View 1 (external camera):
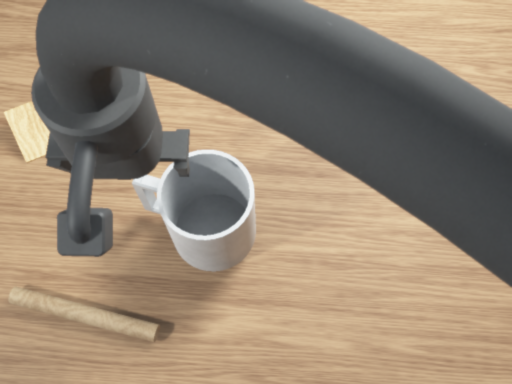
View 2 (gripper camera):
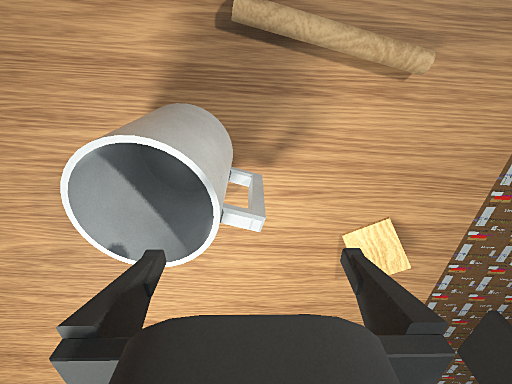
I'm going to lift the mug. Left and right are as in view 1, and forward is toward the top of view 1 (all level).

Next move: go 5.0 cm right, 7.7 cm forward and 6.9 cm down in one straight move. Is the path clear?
No
